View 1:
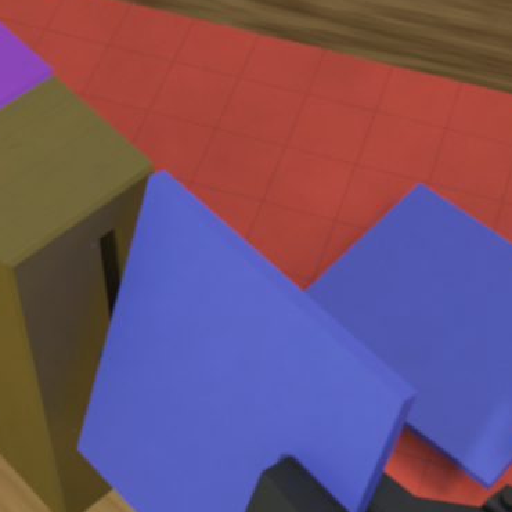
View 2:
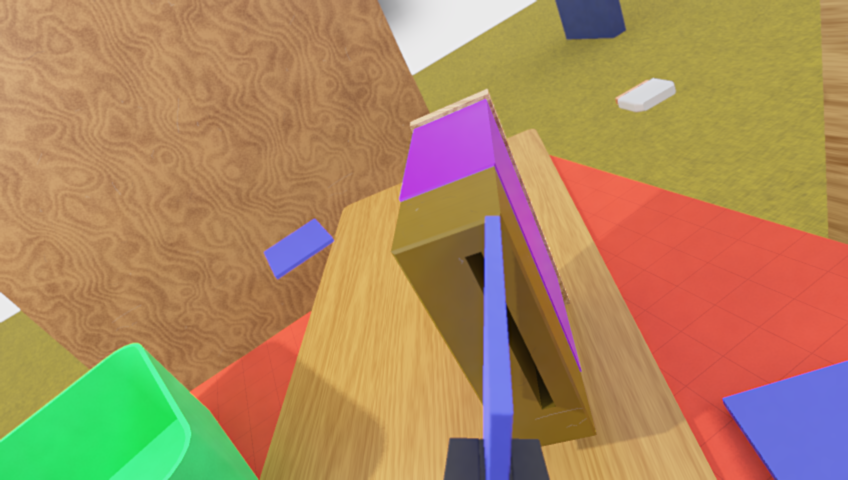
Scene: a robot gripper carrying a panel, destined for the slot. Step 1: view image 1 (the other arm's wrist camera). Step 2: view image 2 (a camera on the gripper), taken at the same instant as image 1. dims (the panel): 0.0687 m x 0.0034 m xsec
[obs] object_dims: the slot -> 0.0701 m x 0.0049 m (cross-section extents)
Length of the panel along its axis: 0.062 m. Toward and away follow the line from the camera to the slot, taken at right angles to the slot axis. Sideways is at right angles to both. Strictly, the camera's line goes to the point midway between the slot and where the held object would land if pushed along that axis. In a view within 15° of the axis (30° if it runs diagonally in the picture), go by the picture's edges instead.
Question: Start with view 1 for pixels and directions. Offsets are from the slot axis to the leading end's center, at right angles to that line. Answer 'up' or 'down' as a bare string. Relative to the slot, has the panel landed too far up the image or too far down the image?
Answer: up

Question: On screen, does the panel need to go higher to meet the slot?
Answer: No

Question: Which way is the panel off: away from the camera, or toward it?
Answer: toward

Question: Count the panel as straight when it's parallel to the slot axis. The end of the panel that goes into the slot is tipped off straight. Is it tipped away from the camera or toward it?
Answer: away

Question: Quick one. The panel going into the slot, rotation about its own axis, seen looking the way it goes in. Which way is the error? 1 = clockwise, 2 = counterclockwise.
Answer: 1

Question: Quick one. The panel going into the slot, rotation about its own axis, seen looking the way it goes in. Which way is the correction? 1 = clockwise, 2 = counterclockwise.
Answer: 2
